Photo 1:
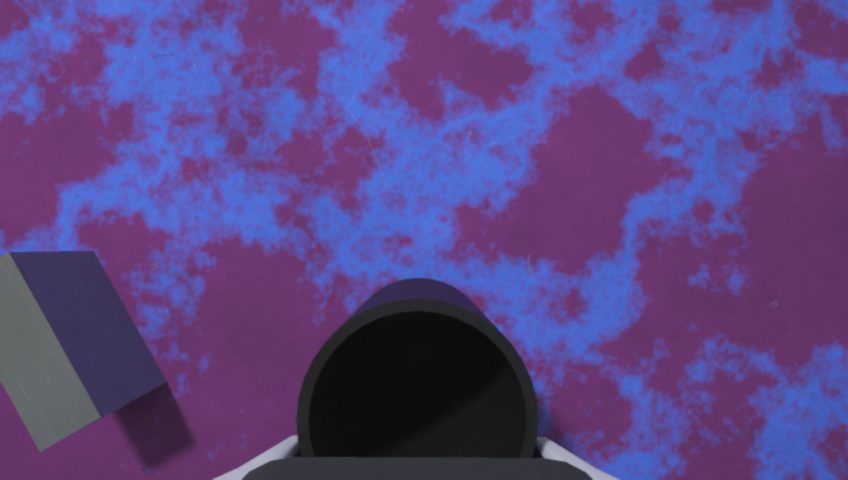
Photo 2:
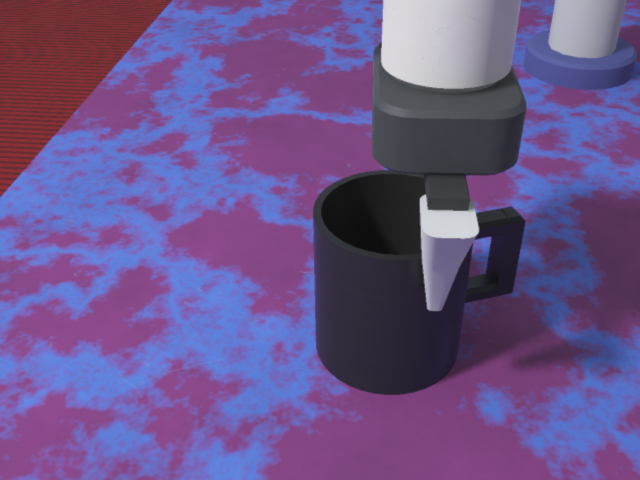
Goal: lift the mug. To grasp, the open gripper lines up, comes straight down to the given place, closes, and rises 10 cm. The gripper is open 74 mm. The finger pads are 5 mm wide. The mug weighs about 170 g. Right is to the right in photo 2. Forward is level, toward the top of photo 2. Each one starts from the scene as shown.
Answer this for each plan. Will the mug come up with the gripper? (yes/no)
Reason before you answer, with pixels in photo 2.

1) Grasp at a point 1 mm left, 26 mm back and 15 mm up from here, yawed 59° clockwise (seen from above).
Open fingertips: (356, 285) and (507, 231)
Their height above the table: 72 mm
Way in: clear.
The fingers overlap it by 5 mm from their tips.
They meet a corner or a slope.
That's too steep for friction to hold.
Answer: no

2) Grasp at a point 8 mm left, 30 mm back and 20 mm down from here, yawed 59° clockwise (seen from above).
Open fingertips: (338, 356) and (483, 300)
Their height above the table: 37 mm
Way in: clear.
The fingers overlap it by 40 mm from their tips.
They meet a corner or a slope.
That's too steep for friction to hold.
Answer: no

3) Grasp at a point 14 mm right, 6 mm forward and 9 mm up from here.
Open fingertips: (468, 273) and (452, 178)
Their height above the table: 67 mm
Way in: clear.
The fingers overlap it by 10 mm from their tips.
They only catch its edge, so the first finger pushes it aside.
Answer: no

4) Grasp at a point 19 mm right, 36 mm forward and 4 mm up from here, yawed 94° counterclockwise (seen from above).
Open fingertips: (382, 197) and (536, 195)
Their height above the table: 61 mm
Way in: a finger hits the mug at (382, 173).
Answer: no

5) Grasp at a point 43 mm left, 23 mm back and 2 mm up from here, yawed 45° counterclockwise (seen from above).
Open fingertips: (276, 238) and (395, 321)
Their height above the table: 60 mm
Way in: clear.
The fingers overlap it by 17 mm from their tips.
They only catch its edge, so the first finger pushes it aside.
Answer: no

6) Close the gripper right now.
Open fingertips: (433, 301) and (423, 202)
Their height above the table: 57 mm
Way in: clear.
The fingers overlap it by 19 mm from their tips.
Width at the pads: 62 mm
Once gripped, the pads press on it about 20° from head-on.
Weight: about 170 g
Center of mass: (401, 287), 10 mm horizontally from the middle of where it's gripped
The pads can hold that.
Answer: yes
